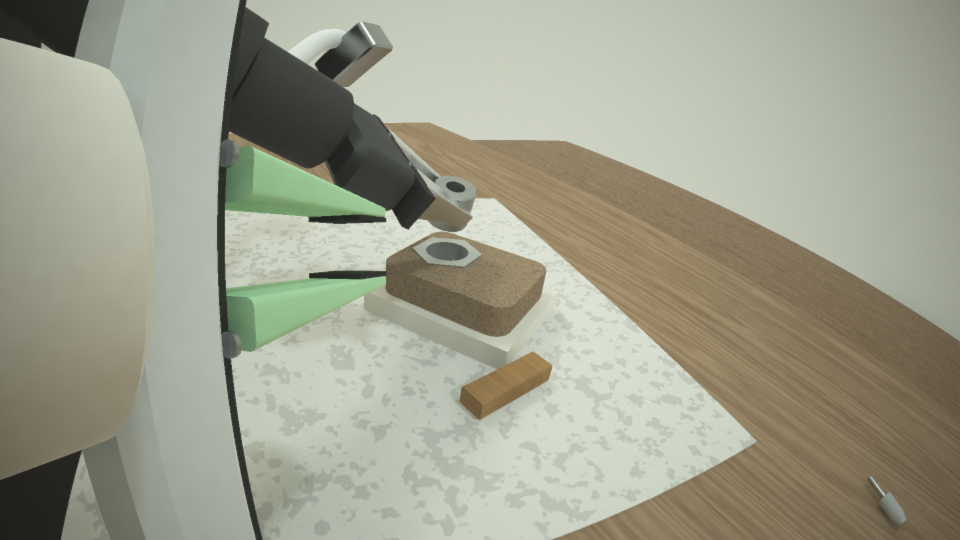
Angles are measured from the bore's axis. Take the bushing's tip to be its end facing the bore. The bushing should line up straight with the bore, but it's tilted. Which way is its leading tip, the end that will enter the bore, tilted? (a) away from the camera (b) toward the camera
a

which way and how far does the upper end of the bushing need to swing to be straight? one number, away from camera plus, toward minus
+14°

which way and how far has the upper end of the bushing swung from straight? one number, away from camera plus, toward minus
-14°

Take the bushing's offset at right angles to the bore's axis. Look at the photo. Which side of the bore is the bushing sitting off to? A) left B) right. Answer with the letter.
A

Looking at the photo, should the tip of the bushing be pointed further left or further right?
It should be pointed further right.

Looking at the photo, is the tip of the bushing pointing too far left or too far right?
It's pointing too far left.

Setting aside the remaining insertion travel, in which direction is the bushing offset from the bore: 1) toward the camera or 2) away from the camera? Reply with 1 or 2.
2

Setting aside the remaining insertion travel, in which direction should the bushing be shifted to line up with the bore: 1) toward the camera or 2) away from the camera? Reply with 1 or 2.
1
